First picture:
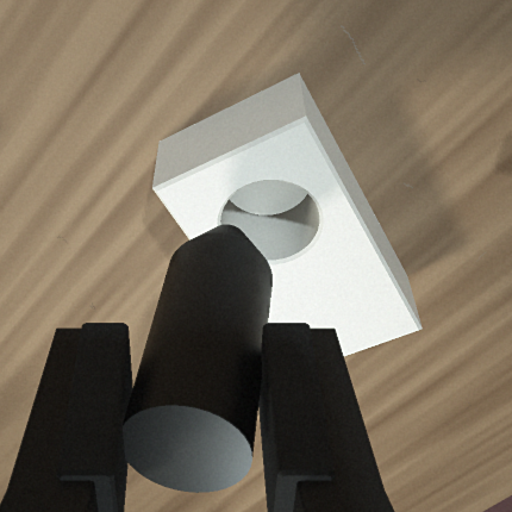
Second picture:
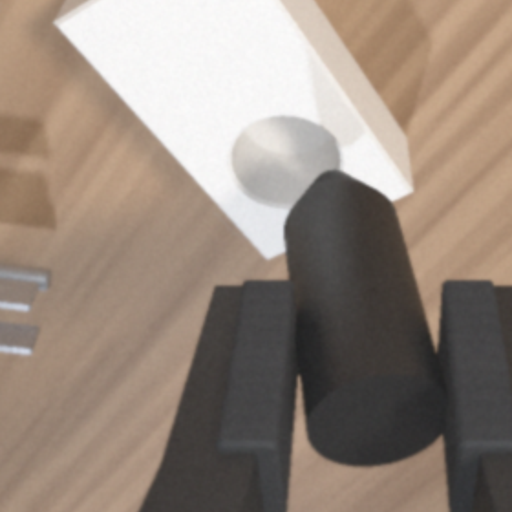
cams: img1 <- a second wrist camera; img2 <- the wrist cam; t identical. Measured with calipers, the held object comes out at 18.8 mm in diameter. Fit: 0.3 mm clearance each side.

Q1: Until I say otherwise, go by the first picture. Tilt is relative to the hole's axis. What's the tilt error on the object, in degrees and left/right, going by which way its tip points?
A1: 6.7° right

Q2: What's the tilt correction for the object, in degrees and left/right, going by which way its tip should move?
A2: 6.7° left

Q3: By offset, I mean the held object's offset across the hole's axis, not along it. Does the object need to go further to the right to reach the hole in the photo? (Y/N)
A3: Y

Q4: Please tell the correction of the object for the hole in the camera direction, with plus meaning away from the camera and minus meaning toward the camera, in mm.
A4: +1.1 mm
